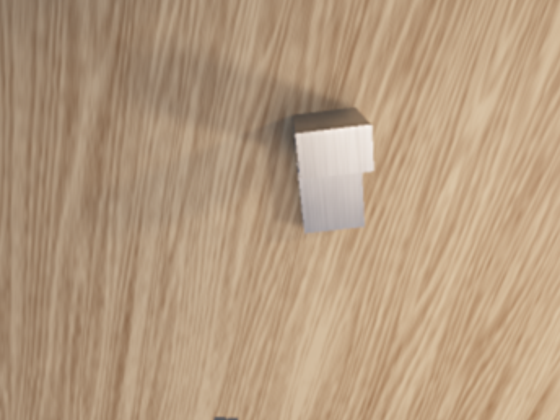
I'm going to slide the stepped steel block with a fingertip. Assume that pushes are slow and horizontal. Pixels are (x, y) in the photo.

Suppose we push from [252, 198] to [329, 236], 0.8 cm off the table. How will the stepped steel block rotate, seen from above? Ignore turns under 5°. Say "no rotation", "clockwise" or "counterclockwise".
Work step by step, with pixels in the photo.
In the photo, it goes mostly right.
The center of mass is at [330, 157]. Projected to the push's height, it's at [327, 151].
The push's line passes below the center of mass.
Pushing right, below the center of mass, turns it counterclockwise.
Answer: counterclockwise
